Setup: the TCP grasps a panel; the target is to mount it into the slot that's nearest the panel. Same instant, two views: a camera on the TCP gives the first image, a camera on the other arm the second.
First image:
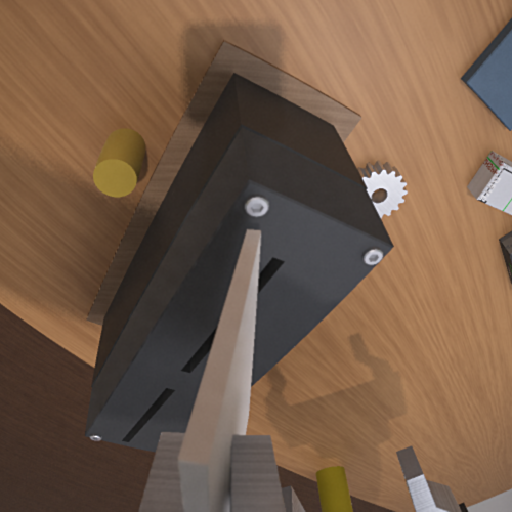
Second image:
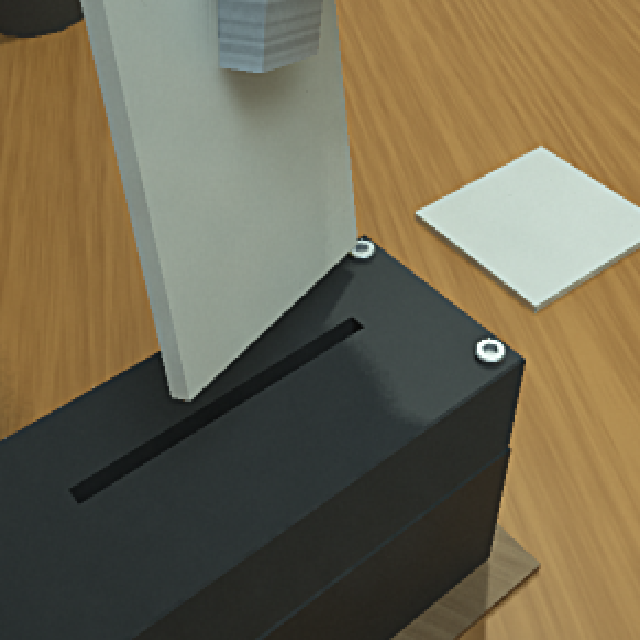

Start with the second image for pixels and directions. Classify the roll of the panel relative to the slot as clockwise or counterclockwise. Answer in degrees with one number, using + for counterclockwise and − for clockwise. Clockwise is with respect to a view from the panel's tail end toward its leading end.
27.5
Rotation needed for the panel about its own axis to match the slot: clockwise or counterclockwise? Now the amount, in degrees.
27.5° clockwise
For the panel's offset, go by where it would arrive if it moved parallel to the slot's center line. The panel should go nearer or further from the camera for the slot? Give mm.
Nearer, 8.3 mm.
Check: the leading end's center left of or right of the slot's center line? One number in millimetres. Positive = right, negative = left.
13.6
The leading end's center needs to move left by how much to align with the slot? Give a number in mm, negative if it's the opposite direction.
13.6
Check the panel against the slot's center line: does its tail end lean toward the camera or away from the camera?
Away
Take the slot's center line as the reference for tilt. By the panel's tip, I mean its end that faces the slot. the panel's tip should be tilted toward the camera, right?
no
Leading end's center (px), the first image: (248, 335)
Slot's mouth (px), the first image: (225, 324)
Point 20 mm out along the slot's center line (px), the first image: (227, 372)
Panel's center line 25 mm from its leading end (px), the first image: (237, 392)
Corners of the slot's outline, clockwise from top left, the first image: (272, 257), (284, 261), (190, 373), (180, 370)
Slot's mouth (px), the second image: (227, 402)
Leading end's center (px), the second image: (279, 309)
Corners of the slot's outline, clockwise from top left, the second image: (68, 489), (352, 316), (364, 327), (78, 504)
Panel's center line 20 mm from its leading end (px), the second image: (265, 214)
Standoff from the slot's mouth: 16.0 mm
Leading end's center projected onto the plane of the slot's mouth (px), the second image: (286, 361)
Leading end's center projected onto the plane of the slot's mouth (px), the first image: (244, 296)
